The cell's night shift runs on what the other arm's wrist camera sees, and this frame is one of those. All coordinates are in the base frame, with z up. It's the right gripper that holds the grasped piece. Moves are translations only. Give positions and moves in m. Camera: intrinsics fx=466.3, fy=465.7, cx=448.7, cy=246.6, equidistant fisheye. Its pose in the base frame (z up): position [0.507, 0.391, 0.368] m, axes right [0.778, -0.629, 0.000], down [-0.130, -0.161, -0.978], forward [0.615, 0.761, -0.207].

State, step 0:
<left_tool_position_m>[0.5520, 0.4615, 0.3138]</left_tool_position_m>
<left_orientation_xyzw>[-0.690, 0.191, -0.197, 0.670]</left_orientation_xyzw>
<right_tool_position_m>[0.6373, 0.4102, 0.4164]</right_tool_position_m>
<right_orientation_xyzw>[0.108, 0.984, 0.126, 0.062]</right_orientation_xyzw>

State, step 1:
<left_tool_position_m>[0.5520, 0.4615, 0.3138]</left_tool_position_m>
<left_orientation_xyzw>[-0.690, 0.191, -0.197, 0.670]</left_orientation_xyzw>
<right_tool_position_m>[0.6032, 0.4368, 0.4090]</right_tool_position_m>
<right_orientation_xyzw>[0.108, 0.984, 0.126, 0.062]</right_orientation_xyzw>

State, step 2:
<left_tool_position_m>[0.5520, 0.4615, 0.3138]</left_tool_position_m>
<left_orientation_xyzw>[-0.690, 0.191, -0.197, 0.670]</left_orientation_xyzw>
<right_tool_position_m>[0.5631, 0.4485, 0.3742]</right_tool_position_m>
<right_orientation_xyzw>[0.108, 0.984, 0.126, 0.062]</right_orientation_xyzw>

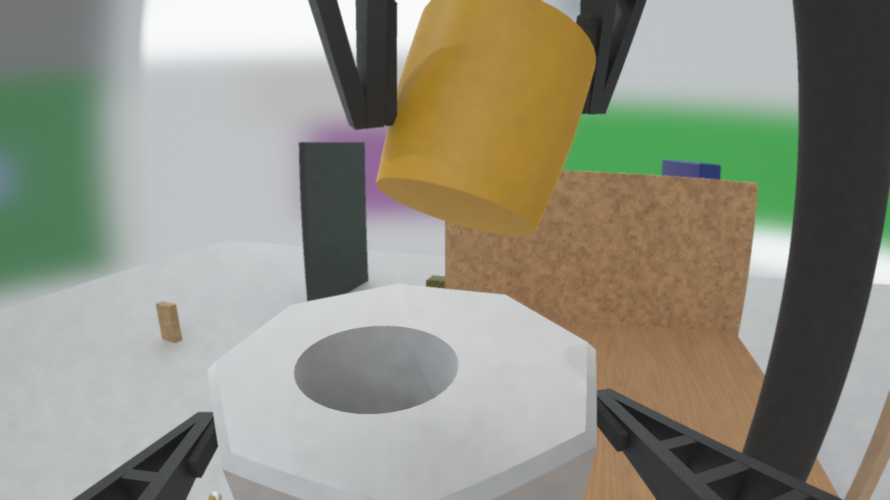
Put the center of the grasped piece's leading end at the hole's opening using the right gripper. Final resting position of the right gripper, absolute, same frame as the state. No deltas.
[0.5545, 0.4613, 0.3449]
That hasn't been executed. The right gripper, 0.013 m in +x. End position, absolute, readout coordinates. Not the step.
[0.5761, 0.4485, 0.3742]
